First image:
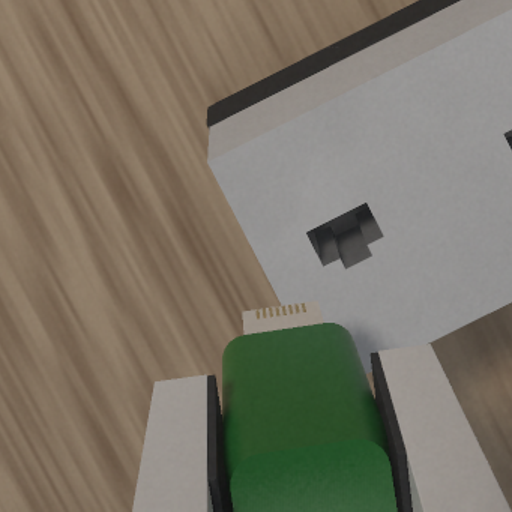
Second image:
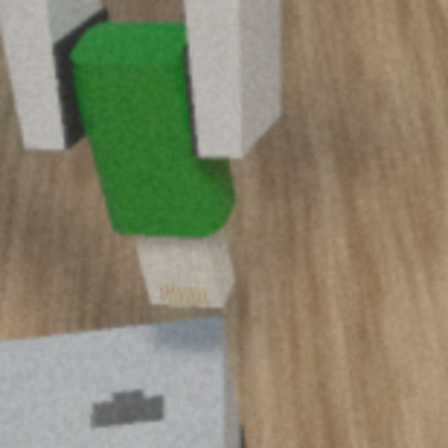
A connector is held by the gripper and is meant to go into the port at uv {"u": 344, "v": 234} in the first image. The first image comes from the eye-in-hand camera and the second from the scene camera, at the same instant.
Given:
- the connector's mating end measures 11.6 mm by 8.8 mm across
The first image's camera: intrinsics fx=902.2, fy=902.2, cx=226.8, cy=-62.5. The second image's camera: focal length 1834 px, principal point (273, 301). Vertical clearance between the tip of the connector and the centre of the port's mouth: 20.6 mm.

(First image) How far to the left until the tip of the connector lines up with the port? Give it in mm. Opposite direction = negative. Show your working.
Leading end at (282, 327), port at (344, 234)
Gap along the axis ≈ 20.6 mm
Pushed straight in, it lands at (275, 269)
Its miss has a component of 75.6 px to the left
Scale that way ≈ 5.71 px/mm
Offset = 75.6 / 5.71 = 13.2 mm
Final answer: -13.2
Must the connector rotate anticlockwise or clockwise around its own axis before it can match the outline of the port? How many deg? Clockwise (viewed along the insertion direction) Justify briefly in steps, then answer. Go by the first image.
Across its leading end, its midline runs from (245, 332) to (320, 321)
Matched to the port, that would run from (249, 344) to (316, 309)
So it's rolled about 19° clockwise
Final answer: anticlockwise, 19 degrees
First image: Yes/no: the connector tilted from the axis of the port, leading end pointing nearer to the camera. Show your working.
If it were straight, the connector would be seen about 27° from end-on
It's seen about 22° from end-on
Its rear end leans 27 - 22 = 5° nearer to the camera, so its leading end points further from the camera
Final answer: no
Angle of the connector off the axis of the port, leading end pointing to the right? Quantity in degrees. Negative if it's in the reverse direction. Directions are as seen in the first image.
-2
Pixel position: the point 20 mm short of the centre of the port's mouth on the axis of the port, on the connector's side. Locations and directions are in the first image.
(362, 285)
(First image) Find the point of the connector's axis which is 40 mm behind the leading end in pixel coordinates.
(309, 477)
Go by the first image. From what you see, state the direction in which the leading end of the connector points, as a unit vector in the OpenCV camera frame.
[-0.01, 0.03, 1.00]
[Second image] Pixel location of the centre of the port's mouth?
(127, 411)
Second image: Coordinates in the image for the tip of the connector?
(193, 293)
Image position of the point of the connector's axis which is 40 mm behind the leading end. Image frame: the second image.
(139, 69)
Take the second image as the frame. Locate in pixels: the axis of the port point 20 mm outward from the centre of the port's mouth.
(106, 307)
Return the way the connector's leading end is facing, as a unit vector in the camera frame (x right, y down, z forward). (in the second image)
[0.16, 0.78, 0.60]
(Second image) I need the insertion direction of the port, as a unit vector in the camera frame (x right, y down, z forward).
[0.12, 0.83, 0.55]
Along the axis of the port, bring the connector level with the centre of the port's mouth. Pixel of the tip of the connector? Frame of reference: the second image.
(211, 401)
